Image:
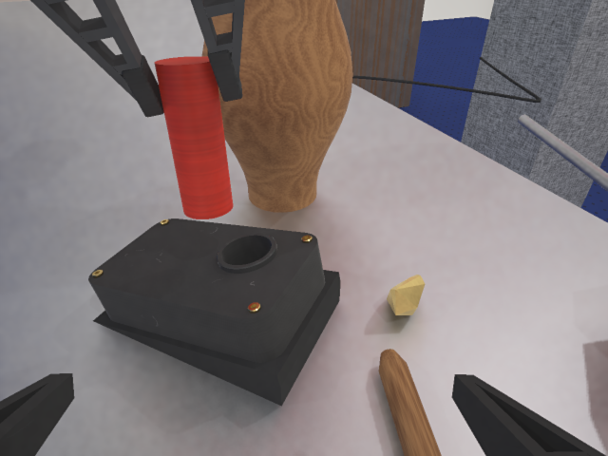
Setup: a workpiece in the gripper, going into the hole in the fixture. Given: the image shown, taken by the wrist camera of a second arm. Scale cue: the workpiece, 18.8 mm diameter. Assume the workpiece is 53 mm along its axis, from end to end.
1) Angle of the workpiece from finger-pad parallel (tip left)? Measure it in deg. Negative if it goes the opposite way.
8
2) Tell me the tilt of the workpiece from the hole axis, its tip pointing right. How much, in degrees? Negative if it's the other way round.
-8
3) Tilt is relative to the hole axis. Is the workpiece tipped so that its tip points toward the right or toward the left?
Its tip points toward the left.
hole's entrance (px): (246, 249)
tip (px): (208, 207)
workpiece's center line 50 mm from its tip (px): (186, 69)
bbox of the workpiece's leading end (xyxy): [183, 197, 233, 219]
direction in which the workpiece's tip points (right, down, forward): [0.03, 0.86, 0.50]
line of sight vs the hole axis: 58°
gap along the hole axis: 22.2 mm
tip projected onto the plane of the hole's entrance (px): (224, 254)
